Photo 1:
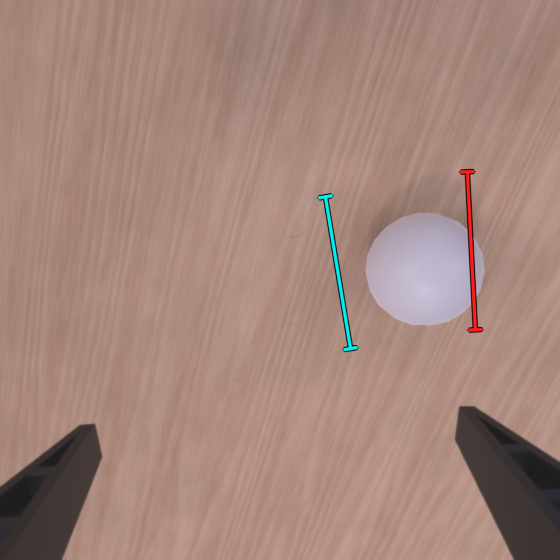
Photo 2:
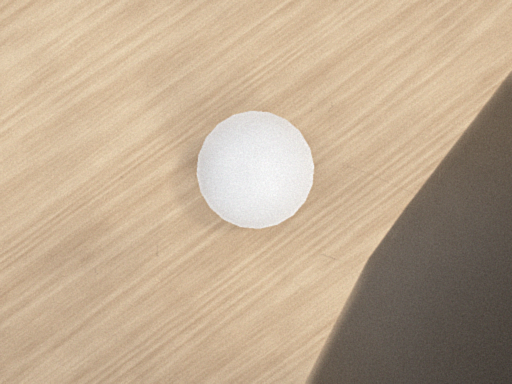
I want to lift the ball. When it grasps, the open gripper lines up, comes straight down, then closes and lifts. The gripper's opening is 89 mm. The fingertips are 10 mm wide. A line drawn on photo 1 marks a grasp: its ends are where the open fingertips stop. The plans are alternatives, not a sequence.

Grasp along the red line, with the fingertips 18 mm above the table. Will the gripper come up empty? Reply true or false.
true

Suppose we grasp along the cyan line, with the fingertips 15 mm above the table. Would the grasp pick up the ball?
No.
